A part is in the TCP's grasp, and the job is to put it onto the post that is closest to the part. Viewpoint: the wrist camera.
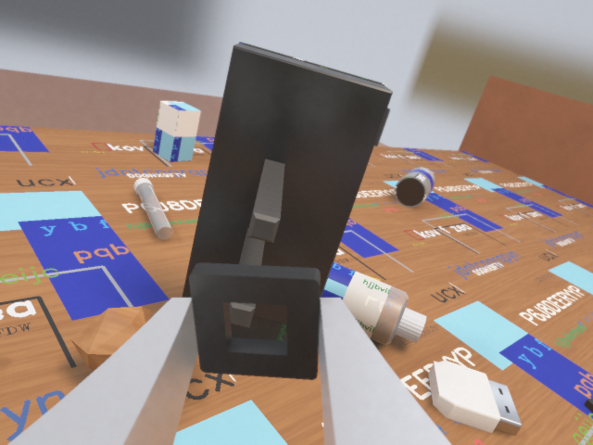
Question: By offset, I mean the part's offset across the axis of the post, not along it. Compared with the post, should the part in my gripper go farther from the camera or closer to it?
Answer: It should go closer to the camera.
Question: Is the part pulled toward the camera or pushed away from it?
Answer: pushed
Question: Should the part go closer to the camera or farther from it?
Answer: Closer
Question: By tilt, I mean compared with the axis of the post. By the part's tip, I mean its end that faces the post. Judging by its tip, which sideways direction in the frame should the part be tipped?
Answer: Left
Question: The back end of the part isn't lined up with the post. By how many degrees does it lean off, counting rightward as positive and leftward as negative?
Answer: -5°
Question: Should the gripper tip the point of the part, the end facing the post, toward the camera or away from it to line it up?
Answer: Away from it
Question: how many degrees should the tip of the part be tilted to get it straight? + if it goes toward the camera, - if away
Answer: -3°
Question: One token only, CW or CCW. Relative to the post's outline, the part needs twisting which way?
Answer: CW
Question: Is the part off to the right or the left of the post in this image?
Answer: The right
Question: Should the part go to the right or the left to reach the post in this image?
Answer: The left
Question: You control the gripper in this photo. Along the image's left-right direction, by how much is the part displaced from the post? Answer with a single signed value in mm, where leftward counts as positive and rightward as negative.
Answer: -1.9 mm
